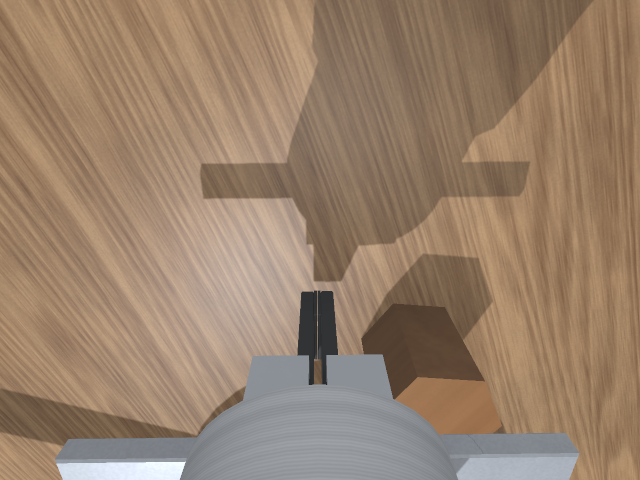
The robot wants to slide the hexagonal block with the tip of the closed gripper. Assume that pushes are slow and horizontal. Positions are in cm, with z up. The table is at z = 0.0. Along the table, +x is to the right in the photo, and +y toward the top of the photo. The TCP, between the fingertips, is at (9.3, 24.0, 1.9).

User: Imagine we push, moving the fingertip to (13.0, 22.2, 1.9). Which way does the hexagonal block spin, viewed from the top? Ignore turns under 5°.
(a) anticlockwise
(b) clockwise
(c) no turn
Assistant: b

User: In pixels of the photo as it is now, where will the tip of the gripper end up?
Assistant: (413, 351)

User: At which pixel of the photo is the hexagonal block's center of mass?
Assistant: (422, 376)

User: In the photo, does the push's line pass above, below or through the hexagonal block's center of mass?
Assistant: Above it

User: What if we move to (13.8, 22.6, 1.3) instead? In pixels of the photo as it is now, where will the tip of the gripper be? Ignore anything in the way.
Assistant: (429, 332)

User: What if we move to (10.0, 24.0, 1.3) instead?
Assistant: (334, 301)
